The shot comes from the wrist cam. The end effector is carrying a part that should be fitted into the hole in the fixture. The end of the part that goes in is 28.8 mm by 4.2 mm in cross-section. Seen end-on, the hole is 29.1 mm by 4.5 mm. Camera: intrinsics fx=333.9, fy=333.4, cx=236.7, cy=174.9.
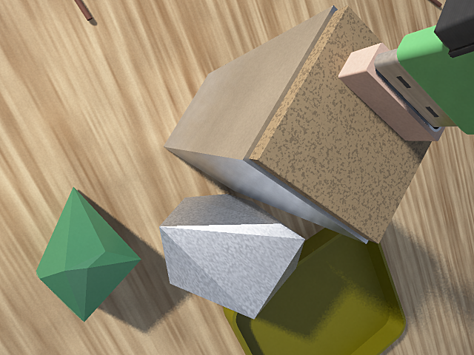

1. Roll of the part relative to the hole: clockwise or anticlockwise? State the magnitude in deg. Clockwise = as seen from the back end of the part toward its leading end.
0°
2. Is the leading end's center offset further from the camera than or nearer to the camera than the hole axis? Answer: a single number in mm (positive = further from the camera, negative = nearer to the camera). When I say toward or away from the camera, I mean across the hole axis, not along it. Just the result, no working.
-2.5
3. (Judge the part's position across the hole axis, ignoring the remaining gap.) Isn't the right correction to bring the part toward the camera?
No
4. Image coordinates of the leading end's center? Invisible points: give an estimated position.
[408, 92]
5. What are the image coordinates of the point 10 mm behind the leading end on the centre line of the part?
[444, 87]
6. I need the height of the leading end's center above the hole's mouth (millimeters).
1.1
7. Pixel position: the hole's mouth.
[411, 95]
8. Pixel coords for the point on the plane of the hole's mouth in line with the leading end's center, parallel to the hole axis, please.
[404, 92]
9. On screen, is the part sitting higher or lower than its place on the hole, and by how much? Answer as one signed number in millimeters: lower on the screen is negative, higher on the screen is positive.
+0.8 mm
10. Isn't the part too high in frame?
Yes
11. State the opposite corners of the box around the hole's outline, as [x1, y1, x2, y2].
[377, 58, 441, 127]
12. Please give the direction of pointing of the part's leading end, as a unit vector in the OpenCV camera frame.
[-0.39, -0.11, 0.92]
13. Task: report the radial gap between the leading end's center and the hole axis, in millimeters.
2.6
